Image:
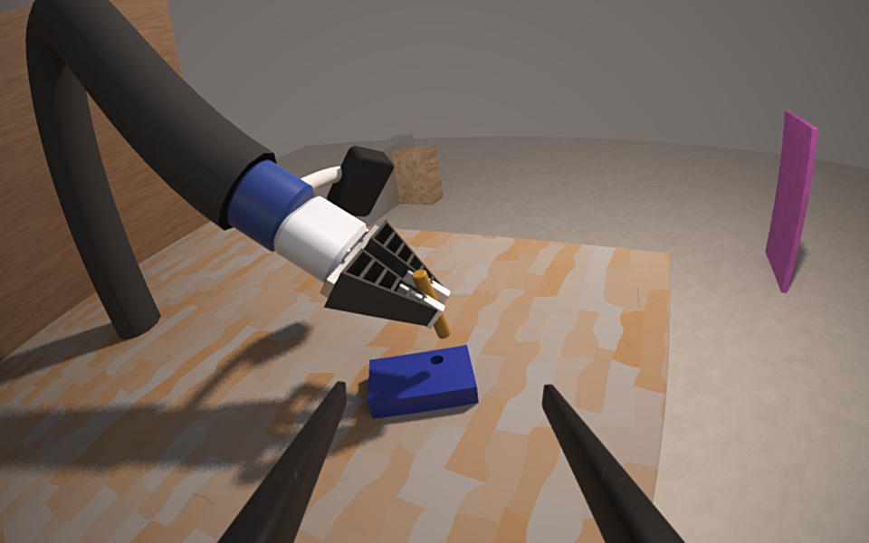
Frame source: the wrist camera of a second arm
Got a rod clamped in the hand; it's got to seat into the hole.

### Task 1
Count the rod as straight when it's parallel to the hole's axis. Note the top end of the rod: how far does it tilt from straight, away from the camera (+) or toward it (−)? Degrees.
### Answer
-4°

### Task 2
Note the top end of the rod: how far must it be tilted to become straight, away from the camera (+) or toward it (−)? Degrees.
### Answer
4°

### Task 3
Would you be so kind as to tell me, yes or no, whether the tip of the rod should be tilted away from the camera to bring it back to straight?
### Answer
No

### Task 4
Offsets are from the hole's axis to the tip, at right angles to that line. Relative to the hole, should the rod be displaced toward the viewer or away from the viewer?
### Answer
Away from the viewer

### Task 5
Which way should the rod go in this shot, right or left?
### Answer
It should go left.

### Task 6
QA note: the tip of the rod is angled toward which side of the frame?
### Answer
Right

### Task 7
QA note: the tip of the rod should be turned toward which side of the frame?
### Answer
Left

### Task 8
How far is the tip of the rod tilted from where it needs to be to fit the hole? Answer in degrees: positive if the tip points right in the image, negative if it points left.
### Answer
+11°
